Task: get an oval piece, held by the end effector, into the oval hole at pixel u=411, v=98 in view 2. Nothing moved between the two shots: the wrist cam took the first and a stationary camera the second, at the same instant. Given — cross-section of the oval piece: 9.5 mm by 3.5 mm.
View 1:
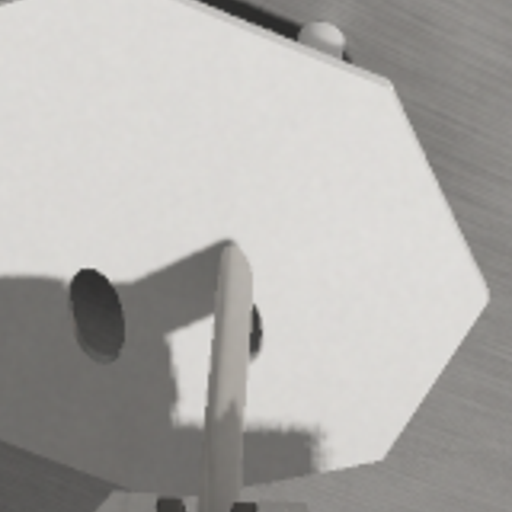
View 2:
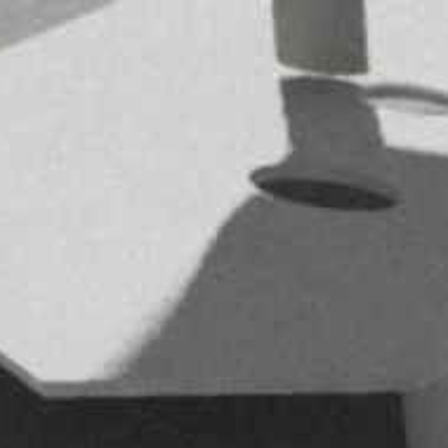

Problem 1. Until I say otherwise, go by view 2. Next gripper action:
Tilt the oval piece's tail end 2° left and 4° towards the camera, pivoting on its tip. Twist it 3° clockwise, as seen from its tail end. Shift the oval piece 8 mm right and 5 mm towards the camera. Then push it straight in.
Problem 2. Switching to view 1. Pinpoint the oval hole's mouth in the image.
[240, 330]
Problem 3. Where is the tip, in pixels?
[236, 278]
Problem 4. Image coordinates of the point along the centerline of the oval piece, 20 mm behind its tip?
[225, 414]
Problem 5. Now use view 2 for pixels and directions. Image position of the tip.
[322, 65]
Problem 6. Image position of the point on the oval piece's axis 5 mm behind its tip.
[318, 14]
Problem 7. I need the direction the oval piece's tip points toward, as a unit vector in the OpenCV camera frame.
[0.03, 0.81, 0.59]
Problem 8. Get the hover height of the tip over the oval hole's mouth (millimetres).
2
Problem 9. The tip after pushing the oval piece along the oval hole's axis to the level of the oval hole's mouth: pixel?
[324, 81]
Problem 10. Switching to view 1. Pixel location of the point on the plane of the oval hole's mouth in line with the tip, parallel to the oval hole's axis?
[238, 268]
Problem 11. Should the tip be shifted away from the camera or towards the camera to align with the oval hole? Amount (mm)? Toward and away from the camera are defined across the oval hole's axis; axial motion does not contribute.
9 mm away
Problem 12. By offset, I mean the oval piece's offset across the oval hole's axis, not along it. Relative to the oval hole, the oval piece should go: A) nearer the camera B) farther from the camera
B
